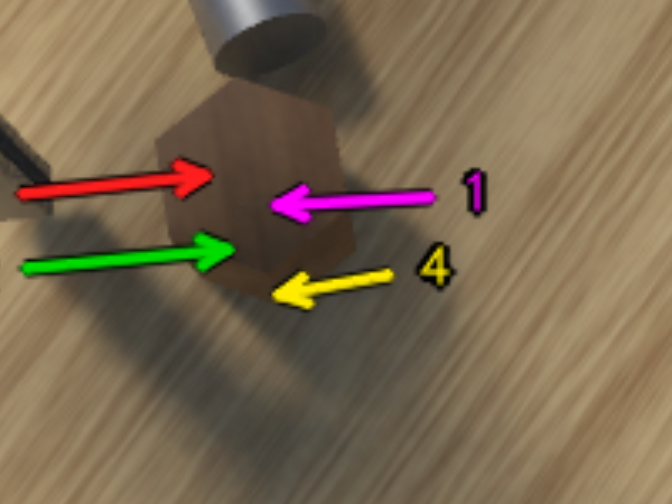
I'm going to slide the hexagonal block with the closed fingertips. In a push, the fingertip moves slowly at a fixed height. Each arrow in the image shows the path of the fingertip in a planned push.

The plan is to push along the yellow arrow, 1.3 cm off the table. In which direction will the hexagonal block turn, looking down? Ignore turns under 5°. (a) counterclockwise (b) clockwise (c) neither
b
